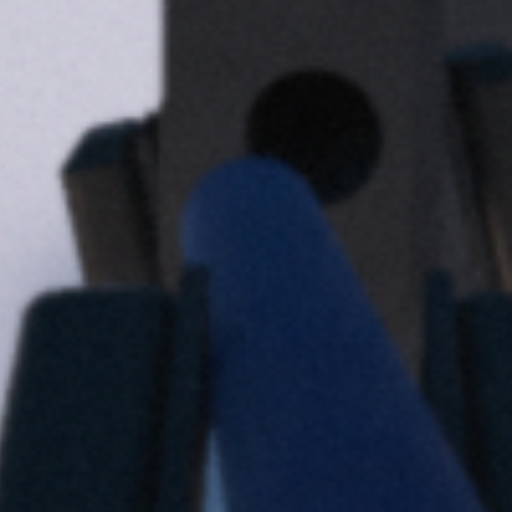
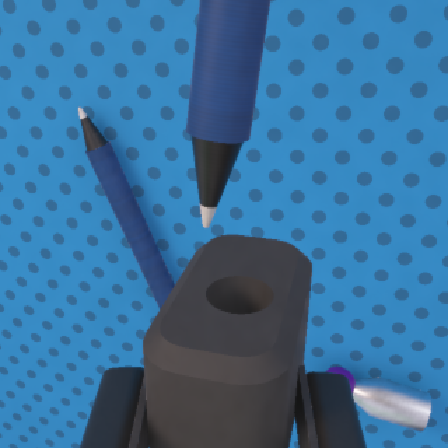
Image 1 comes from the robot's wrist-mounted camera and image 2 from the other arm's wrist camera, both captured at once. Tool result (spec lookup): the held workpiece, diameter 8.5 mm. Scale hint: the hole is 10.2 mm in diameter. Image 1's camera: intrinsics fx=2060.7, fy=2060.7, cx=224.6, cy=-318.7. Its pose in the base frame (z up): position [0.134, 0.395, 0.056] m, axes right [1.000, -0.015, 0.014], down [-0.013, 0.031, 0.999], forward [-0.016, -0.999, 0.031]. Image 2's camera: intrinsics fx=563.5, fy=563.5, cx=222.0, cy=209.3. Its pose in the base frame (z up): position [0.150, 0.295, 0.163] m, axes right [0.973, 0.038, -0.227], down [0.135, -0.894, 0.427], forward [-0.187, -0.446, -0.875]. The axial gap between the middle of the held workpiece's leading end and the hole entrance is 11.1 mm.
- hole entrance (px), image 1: (313,138)
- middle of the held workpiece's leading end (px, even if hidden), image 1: (238,189)
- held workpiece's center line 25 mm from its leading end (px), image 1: (265,269)
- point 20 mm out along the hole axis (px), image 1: (311,213)
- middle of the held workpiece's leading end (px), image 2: (205,226)
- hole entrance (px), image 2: (239,293)
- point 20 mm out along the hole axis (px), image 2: (243,168)
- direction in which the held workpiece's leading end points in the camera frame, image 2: [-0.13, 0.92, 0.37]
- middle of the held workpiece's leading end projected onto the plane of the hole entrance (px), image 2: (206,292)
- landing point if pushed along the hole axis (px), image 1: (244,149)
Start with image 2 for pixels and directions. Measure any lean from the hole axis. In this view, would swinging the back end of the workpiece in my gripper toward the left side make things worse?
No
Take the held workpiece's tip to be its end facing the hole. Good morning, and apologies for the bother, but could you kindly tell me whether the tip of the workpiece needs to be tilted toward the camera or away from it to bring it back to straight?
Away
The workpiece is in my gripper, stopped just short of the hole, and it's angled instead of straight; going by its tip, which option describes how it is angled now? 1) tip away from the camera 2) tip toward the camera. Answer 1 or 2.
2
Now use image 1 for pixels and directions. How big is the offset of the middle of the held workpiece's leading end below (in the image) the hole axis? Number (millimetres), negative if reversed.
0.9
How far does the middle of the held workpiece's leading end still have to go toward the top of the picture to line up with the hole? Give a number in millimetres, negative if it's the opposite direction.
0.9
